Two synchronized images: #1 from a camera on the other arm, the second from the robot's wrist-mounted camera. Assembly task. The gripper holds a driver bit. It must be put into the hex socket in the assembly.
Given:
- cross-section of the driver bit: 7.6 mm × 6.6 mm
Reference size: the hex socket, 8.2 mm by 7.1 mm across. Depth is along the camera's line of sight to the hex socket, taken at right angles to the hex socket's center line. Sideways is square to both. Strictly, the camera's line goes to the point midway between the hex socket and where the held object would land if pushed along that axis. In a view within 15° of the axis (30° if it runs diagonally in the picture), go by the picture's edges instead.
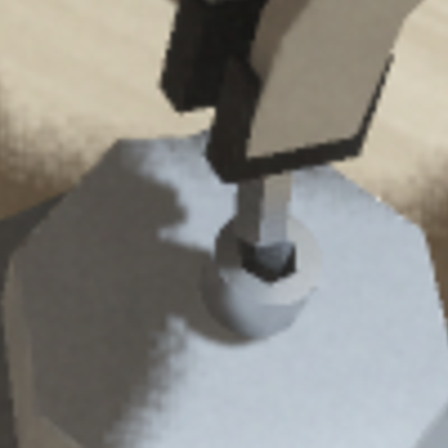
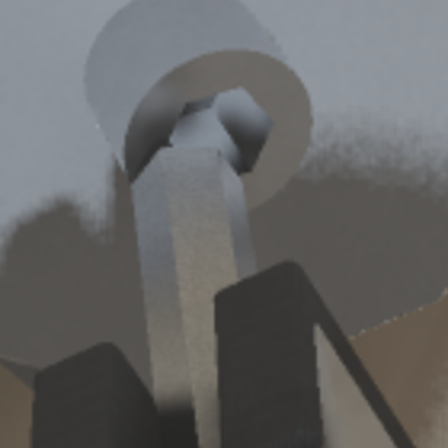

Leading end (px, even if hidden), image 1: (259,227)
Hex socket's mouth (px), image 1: (268,256)
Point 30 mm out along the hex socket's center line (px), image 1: (324,142)
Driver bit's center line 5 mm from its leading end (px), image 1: (262,201)
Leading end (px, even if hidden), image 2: (186,179)
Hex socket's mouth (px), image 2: (219,137)
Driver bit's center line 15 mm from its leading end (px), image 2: (208,334)
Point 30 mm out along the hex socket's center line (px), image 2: (382,394)
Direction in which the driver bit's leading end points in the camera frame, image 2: [-0.09, -0.62, 0.78]
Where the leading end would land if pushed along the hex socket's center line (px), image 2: (178,166)
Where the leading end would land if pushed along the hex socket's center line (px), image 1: (256,233)
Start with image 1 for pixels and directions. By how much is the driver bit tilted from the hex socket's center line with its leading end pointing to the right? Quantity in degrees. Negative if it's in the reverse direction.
12
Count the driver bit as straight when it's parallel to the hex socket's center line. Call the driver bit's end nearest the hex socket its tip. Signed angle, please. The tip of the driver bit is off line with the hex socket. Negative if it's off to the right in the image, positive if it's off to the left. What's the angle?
-12°
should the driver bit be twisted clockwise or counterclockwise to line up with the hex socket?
counterclockwise
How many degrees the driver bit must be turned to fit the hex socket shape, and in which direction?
7° counterclockwise
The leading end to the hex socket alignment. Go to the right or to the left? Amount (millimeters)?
Right, 2.6 mm
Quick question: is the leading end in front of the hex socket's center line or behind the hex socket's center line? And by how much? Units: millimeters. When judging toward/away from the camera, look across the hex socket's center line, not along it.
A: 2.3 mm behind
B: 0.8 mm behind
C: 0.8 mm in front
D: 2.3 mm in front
A
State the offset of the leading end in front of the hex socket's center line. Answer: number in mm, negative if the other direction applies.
-2.3
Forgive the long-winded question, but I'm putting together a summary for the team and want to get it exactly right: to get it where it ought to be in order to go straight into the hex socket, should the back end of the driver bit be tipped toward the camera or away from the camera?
Toward
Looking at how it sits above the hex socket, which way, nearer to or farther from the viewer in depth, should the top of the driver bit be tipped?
Toward the viewer
